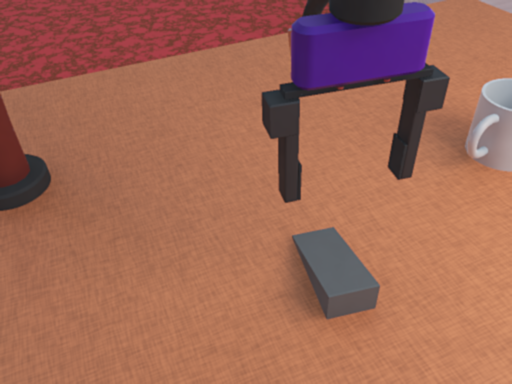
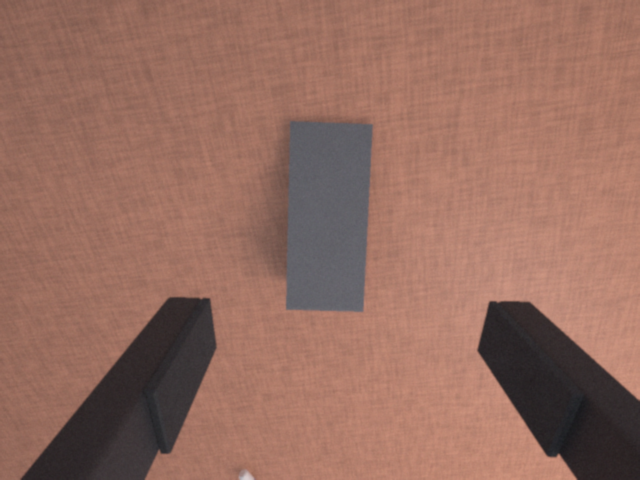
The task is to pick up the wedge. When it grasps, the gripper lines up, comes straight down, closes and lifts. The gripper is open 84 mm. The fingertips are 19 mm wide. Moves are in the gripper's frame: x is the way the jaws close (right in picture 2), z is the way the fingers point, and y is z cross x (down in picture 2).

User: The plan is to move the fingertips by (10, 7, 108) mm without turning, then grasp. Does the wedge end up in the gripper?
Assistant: Yes
